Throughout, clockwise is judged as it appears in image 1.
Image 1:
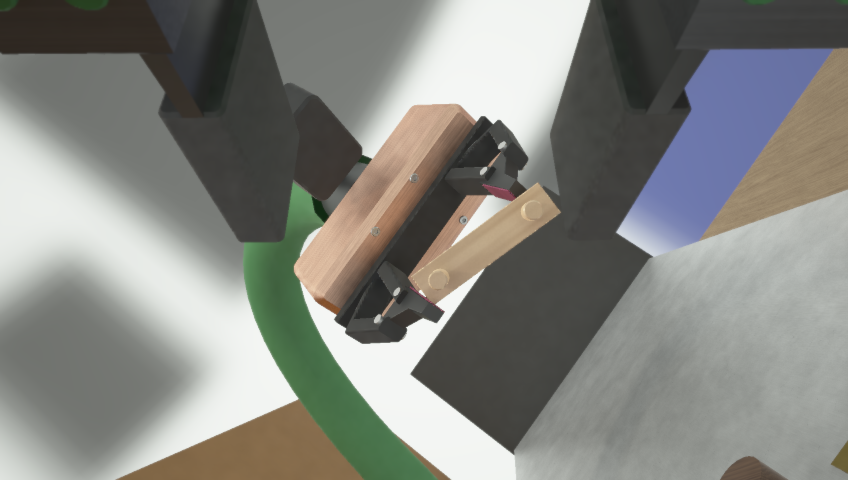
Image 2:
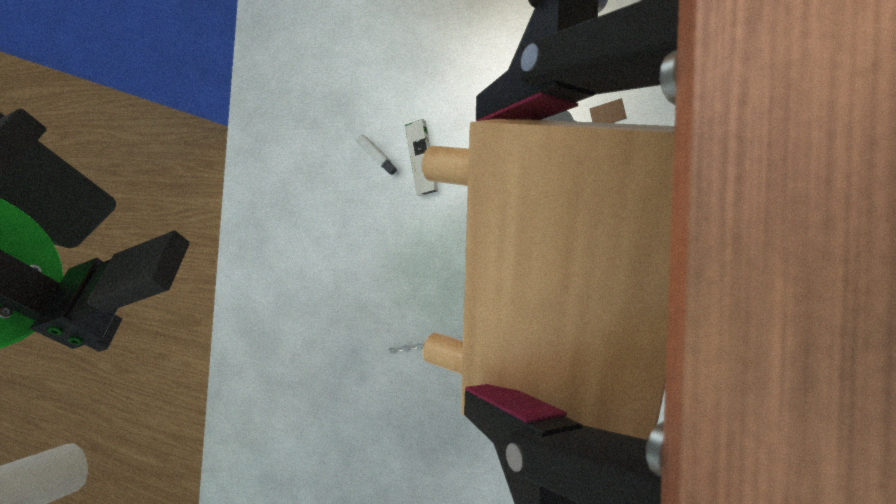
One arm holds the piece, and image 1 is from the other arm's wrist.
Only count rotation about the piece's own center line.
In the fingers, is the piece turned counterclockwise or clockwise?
clockwise
